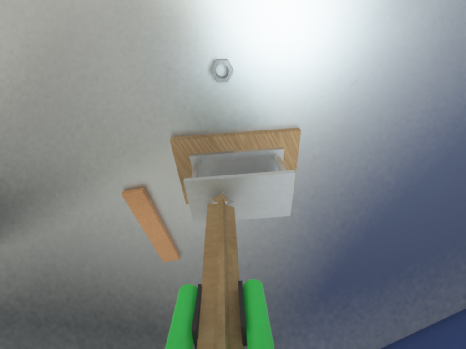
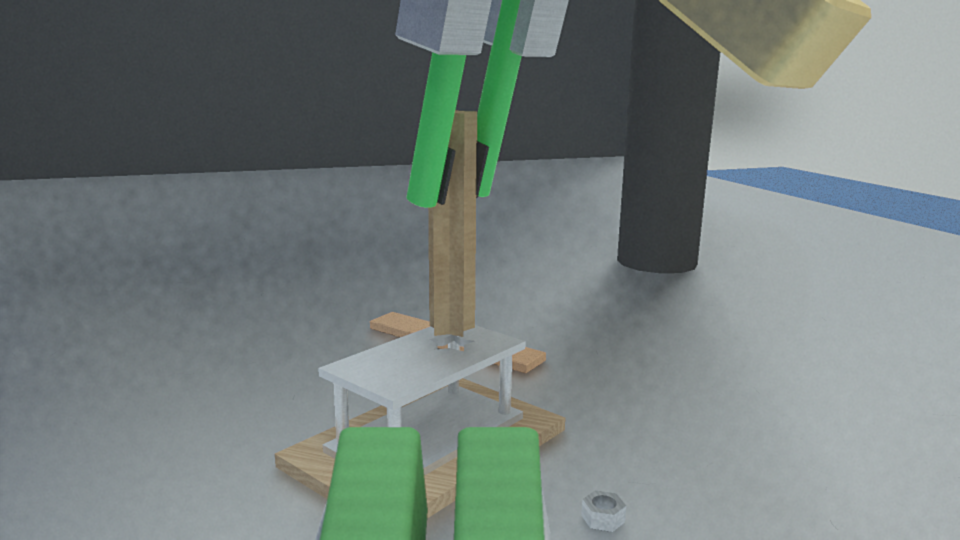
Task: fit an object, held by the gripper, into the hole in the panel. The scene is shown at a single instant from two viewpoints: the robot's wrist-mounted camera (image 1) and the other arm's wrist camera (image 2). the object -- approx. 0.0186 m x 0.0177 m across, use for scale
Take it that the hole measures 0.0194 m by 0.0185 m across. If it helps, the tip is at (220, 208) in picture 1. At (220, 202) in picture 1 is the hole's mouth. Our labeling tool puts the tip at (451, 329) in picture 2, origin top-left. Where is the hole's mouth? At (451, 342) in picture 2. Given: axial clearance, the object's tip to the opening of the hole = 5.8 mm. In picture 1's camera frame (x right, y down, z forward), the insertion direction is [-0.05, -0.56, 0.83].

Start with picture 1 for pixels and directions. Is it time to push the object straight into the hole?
Yes. It's lined up and straight, so slide it straight in.
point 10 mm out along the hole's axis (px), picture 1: (220, 213)
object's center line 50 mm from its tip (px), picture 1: (219, 281)
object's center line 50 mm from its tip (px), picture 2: (451, 206)
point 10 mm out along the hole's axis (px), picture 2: (451, 319)
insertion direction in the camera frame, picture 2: [-0.01, 0.96, 0.28]
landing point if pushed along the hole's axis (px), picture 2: (451, 342)
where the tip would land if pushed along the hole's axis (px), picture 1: (220, 202)
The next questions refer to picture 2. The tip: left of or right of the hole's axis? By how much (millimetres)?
0 mm
